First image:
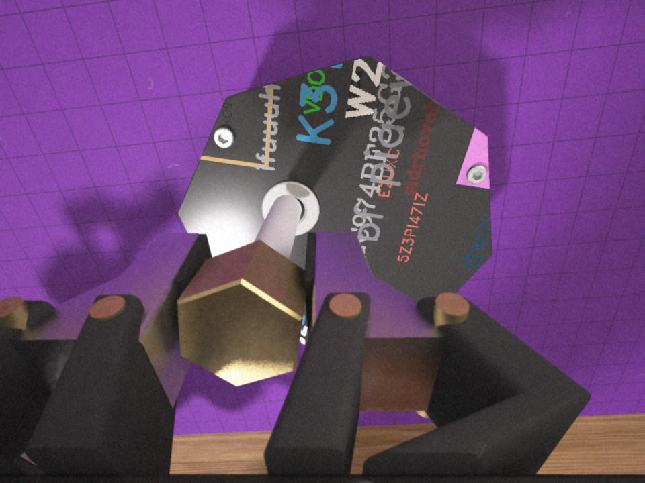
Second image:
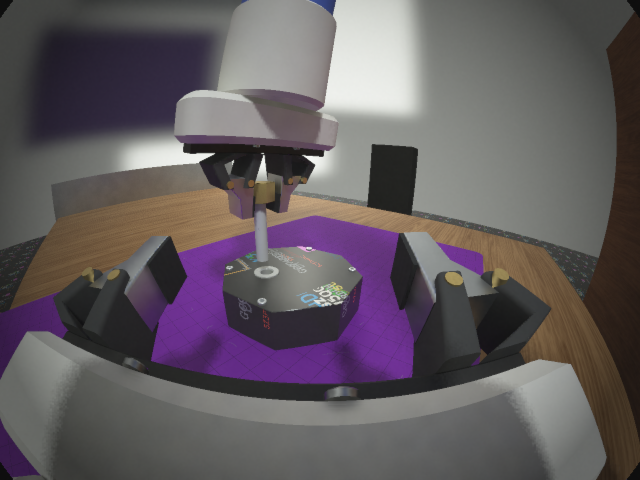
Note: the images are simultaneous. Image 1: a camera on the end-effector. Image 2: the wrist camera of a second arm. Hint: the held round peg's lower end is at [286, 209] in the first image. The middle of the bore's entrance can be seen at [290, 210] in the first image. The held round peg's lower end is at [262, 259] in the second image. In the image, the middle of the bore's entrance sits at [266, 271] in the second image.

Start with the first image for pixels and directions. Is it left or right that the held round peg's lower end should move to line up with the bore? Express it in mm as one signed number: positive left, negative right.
-1.3
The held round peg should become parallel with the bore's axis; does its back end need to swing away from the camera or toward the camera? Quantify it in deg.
away, 1°
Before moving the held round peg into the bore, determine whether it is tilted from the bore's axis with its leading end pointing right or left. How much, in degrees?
right, 1°
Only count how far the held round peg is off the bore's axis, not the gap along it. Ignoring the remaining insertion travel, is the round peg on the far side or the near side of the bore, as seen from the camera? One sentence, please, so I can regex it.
It is on the near side.
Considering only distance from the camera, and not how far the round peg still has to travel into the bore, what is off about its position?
It is too close to the camera
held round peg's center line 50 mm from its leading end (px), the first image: [252, 301]
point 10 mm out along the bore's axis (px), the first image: [287, 222]
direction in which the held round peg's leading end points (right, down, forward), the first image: [0.04, -0.44, 0.90]
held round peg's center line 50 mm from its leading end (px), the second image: [259, 196]
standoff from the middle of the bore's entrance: 8.8 mm
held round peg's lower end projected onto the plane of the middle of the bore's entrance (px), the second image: [263, 269]
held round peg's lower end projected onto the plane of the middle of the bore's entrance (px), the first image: [289, 199]
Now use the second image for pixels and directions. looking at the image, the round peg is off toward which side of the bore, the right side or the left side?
the left side
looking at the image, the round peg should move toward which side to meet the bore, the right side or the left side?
the right side
